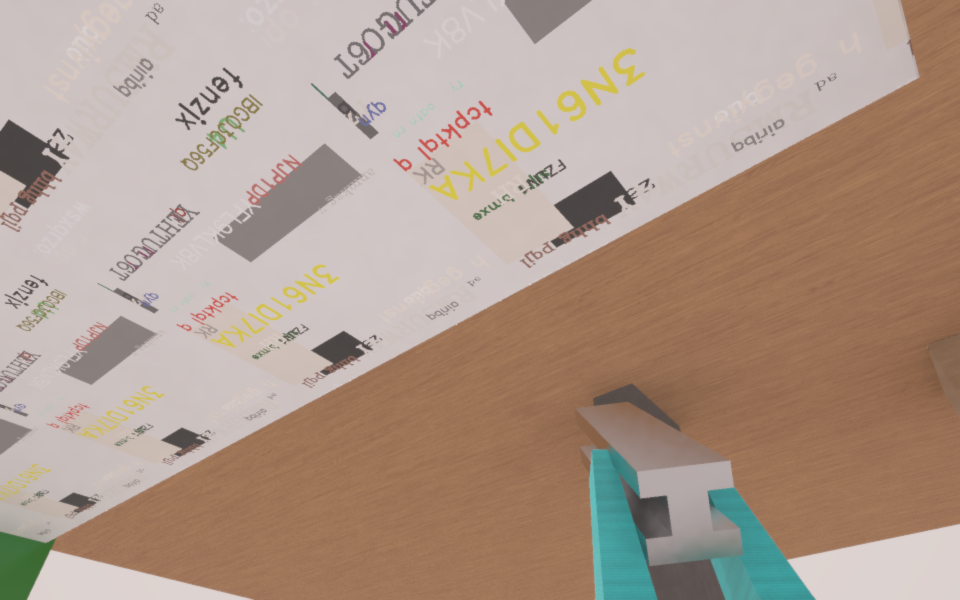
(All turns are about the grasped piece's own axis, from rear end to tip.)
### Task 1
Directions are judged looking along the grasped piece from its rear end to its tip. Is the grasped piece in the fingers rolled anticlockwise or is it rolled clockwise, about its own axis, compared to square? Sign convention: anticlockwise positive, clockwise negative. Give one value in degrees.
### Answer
6

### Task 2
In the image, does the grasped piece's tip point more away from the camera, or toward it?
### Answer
Away

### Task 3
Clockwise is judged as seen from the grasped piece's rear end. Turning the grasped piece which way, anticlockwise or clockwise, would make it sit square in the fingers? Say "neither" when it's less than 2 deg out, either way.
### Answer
Clockwise
